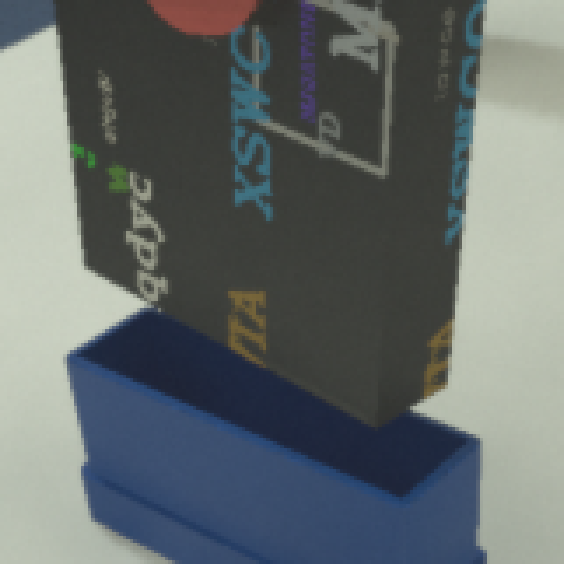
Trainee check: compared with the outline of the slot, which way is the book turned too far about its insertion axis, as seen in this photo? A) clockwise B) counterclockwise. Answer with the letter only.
A
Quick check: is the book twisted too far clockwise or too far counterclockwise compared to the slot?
clockwise
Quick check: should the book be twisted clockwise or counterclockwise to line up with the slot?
counterclockwise
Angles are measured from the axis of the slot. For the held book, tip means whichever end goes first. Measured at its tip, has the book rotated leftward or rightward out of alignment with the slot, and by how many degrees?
Leftward, 4°
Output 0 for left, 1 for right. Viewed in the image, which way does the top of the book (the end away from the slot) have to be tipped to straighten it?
0
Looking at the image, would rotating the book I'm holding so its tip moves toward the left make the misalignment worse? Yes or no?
Yes
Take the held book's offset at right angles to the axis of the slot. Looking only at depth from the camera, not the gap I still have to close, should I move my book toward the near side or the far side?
Toward the near side.
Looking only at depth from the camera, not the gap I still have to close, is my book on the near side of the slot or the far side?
It's on the far side.
